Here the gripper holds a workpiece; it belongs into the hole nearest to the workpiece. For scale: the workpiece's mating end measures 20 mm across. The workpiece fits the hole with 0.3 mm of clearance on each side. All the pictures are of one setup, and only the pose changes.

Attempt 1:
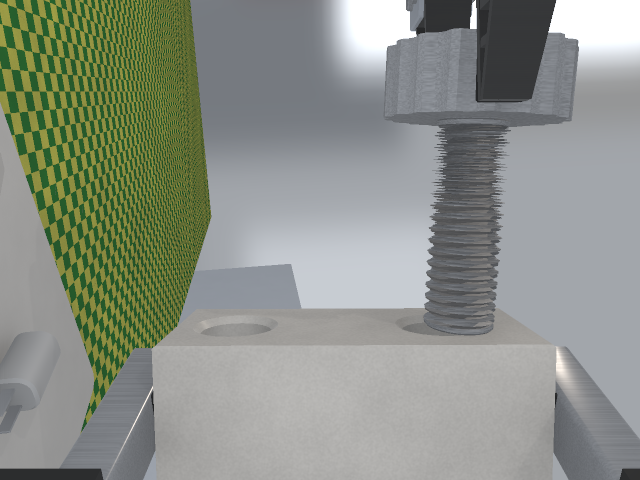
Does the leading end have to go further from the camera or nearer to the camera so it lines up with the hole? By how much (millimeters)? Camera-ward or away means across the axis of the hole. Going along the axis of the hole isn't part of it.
further, 2.5 mm

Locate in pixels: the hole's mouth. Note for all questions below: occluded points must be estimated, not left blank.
[437, 324]

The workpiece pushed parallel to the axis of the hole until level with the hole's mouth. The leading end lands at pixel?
[457, 327]

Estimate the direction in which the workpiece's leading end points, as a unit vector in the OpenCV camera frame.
[-0.03, 0.99, 0.15]

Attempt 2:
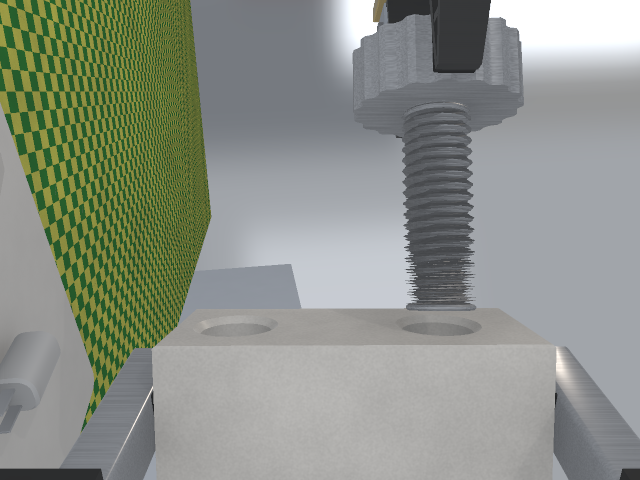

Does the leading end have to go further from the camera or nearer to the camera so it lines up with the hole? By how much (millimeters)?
further, 5.7 mm

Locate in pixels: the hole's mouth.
[437, 324]

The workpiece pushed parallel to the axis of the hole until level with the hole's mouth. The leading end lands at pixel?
[440, 329]

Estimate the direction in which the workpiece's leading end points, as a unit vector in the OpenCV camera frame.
[0.00, 0.99, -0.10]

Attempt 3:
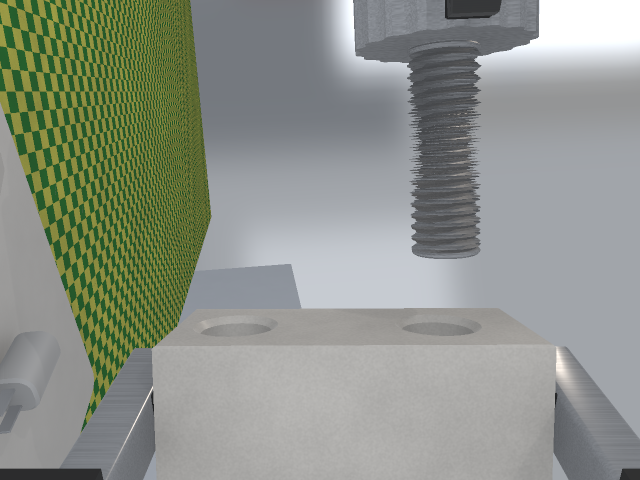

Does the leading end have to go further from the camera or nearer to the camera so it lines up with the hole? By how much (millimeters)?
nearer, 1.3 mm

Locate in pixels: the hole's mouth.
[437, 324]

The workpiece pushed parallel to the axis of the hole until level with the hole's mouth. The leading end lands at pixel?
[444, 323]

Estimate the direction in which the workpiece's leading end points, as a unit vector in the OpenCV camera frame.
[0.05, 0.98, 0.17]

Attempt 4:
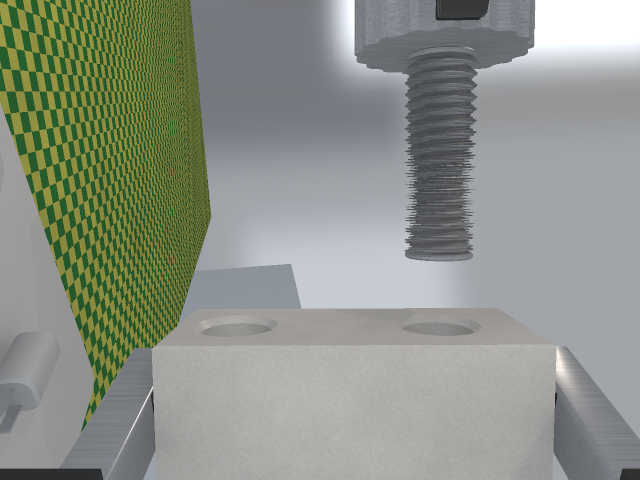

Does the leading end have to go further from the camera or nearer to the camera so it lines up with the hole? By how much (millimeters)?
0.0 mm

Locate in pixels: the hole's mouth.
[437, 324]

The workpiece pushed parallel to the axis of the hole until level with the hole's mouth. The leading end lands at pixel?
[437, 324]

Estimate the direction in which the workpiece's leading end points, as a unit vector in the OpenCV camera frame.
[0.01, 1.00, 0.09]

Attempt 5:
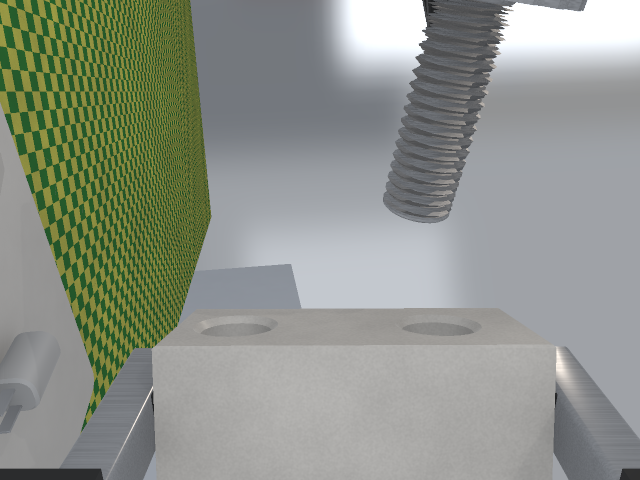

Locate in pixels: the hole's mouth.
[437, 324]

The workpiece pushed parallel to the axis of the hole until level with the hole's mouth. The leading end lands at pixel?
[414, 324]

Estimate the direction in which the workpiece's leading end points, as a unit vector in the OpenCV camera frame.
[-0.15, 0.85, 0.50]

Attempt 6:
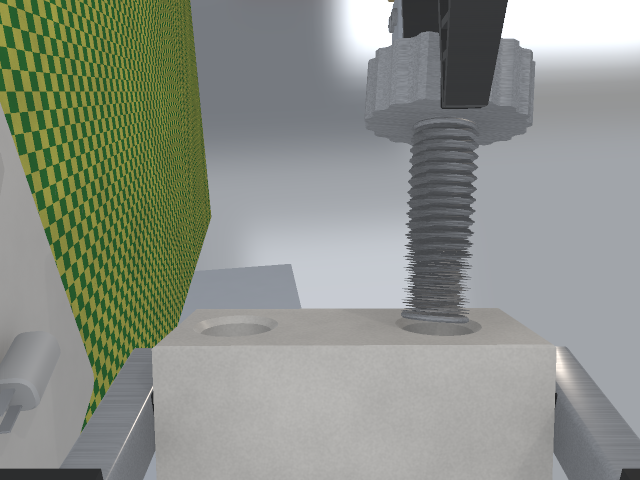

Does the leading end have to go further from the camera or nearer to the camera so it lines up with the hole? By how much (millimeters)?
further, 1.9 mm

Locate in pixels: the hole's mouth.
[437, 324]

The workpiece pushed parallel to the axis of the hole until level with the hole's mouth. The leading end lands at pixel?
[434, 325]

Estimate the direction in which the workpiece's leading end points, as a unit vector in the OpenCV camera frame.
[-0.07, 0.99, -0.07]

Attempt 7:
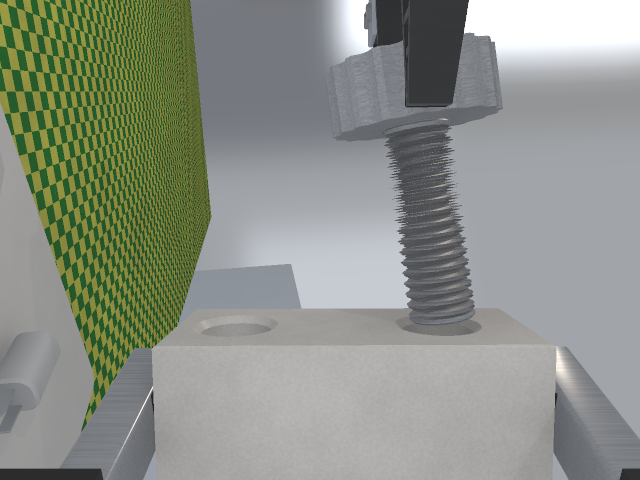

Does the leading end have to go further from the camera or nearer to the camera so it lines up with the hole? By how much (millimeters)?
nearer, 3.4 mm

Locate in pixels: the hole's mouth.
[437, 324]

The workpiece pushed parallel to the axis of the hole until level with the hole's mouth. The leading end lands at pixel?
[442, 321]

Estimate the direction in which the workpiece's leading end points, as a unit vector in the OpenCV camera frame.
[0.15, 0.99, 0.07]
